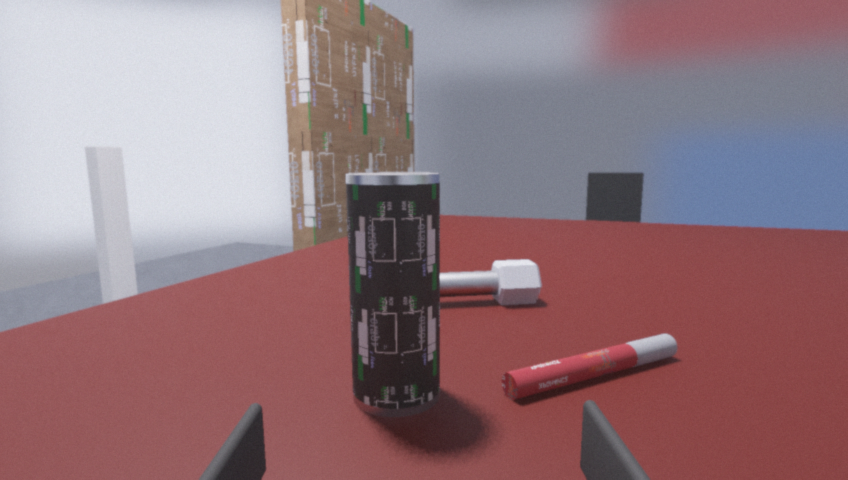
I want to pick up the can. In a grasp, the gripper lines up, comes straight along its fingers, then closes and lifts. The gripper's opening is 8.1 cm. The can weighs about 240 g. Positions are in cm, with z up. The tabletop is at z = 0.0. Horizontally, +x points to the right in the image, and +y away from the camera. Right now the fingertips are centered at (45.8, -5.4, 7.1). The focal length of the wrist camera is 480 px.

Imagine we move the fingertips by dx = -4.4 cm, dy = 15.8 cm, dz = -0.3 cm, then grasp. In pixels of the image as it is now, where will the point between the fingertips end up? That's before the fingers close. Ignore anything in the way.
(348, 288)

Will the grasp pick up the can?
No

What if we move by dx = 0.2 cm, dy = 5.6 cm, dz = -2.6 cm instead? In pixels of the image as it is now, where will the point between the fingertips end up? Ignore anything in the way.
(429, 415)
